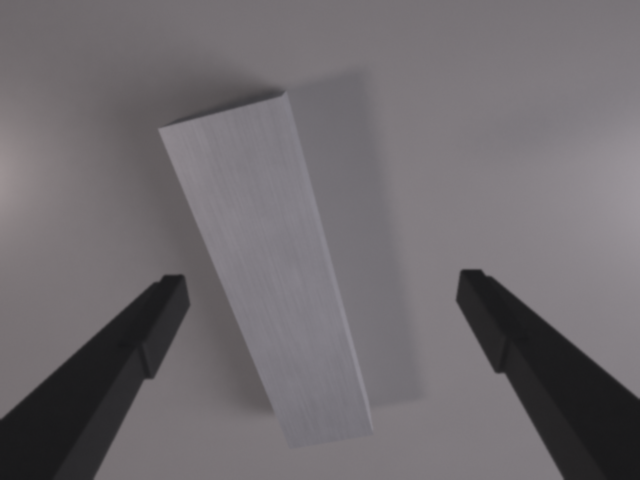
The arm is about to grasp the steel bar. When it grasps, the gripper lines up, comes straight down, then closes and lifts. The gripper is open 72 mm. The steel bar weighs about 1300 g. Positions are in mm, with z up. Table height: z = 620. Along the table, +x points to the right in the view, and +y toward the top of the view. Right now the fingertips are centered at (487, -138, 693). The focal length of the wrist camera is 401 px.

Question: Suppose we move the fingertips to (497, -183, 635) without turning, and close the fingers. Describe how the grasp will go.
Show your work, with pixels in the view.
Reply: Open fingertips: (262, 305) and (423, 302)
Their height above the table: 15 mm
Way in: a finger hits the steel bar at (250, 322).
Answer: A finger hits the steel bar on the way in.

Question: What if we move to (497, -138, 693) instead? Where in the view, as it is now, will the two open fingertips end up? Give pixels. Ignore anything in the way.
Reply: (227, 290) and (496, 285)

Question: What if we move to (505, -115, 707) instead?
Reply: (237, 234) and (577, 228)

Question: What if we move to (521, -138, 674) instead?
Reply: (315, 256) and (546, 252)

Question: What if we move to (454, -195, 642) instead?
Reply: (165, 337) and (327, 334)

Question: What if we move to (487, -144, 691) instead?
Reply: (193, 306) and (451, 302)

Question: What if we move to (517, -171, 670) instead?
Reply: (303, 335) and (506, 331)
